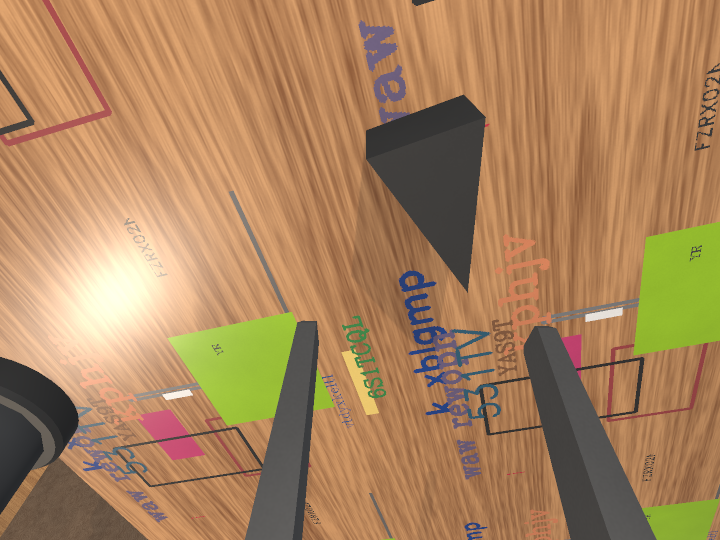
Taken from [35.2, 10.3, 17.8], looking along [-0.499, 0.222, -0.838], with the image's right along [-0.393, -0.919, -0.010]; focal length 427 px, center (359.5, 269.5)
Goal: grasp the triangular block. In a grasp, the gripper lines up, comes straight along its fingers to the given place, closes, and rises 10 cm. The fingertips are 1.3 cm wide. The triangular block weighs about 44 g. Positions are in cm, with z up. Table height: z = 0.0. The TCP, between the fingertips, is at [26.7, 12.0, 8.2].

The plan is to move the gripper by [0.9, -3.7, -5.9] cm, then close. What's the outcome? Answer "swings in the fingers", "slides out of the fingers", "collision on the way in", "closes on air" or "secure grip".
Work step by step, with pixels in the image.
Open fingertips: [409, 183] and [573, 187]
Their height above the table: 2.3 cm
Way in: a finger hits the triangular block at [410, 217].
Answer: collision on the way in

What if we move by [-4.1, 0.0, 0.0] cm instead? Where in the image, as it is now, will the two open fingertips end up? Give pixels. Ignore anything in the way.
[370, 414] and [552, 418]

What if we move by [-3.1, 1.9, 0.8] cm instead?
[304, 431] and [496, 435]

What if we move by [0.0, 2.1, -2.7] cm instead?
[273, 298] and [447, 302]

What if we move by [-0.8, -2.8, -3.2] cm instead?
[406, 263] and [584, 267]
